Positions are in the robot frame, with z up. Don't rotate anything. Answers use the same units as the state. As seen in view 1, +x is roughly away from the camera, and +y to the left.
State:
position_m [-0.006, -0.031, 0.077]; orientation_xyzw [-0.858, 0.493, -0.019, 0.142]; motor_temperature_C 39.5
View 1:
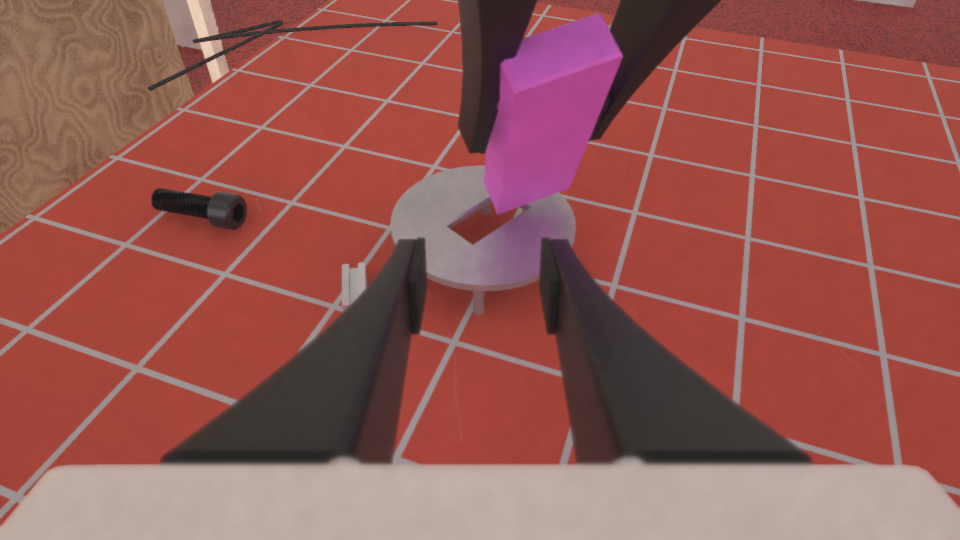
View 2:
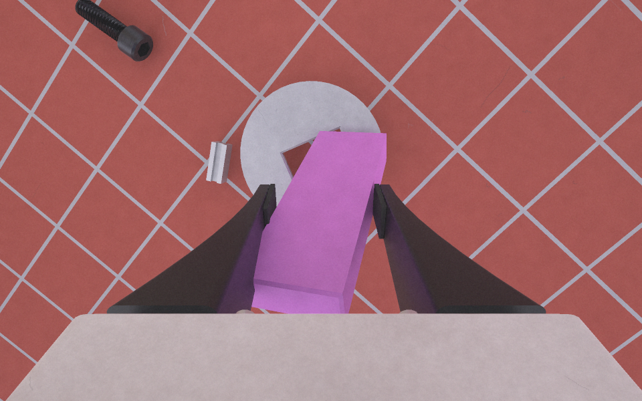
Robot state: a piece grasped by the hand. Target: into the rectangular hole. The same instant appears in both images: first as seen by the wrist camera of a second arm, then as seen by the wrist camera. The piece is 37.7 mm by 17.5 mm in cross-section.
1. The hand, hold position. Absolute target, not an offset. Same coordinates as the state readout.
[-0.006, -0.031, 0.077]
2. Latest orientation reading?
[-0.858, 0.493, -0.019, 0.142]
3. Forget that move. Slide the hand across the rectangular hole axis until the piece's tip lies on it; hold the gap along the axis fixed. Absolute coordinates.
[-0.023, -0.015, 0.077]
